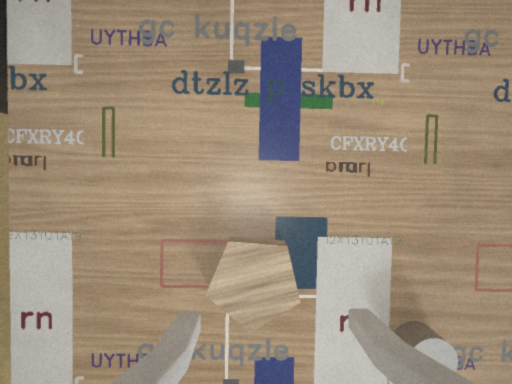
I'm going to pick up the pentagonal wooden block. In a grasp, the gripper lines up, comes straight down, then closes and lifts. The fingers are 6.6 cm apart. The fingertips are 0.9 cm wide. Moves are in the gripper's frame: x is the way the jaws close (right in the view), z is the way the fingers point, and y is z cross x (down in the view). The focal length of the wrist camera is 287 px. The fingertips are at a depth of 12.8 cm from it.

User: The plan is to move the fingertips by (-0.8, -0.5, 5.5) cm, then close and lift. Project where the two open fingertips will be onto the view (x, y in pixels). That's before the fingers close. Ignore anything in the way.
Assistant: (203, 271) and (306, 270)

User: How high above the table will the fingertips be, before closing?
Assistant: 0.4 cm

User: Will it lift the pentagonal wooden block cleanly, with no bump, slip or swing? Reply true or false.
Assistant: true

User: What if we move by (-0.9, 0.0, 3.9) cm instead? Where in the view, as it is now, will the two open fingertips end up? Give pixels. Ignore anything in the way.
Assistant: (197, 289) and (310, 287)

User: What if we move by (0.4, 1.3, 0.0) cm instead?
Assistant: (209, 350) and (356, 346)

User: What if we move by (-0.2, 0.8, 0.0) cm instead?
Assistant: (196, 340) and (343, 337)
